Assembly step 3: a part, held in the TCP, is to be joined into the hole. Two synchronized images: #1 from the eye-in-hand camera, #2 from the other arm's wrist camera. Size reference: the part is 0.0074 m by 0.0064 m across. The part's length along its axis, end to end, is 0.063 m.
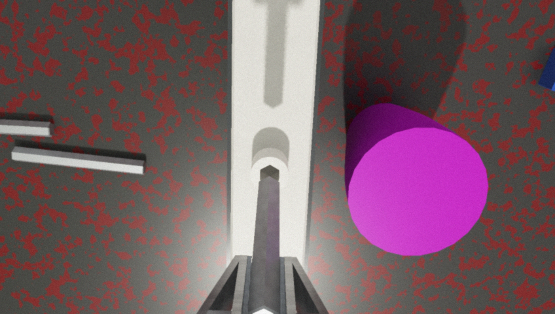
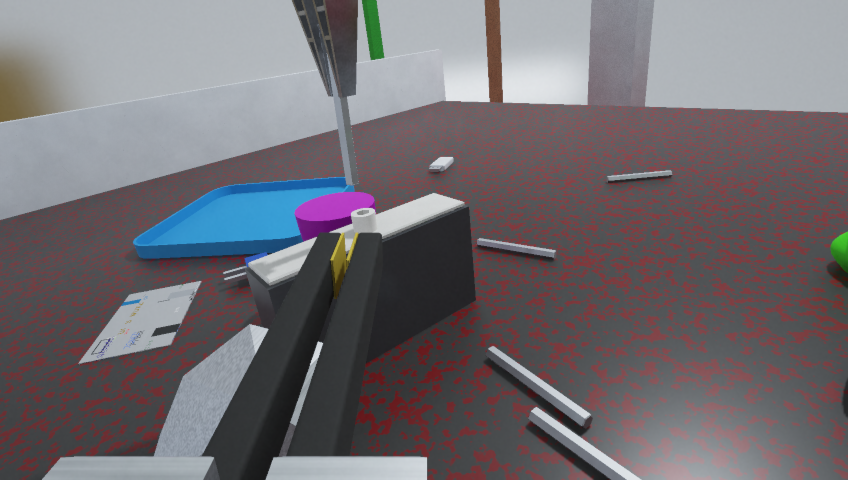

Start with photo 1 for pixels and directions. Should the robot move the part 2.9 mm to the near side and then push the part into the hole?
Not yet. That move goes the wrong way. Swing the part's back end 2° to the near side, pivoting on its tip. Move the part 2.9 mm to the far side. Then slide it straight in.
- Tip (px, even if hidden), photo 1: x=269, y=186
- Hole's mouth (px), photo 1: x=269, y=175
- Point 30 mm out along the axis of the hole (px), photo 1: x=268, y=213
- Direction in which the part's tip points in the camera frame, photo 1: [0.00, -0.37, 0.93]
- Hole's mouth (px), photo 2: x=362, y=212
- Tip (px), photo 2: x=352, y=183
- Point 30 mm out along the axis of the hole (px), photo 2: x=353, y=157
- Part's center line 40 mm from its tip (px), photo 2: x=341, y=103
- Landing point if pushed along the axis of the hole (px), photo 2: x=358, y=214
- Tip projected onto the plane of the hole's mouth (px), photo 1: x=269, y=166
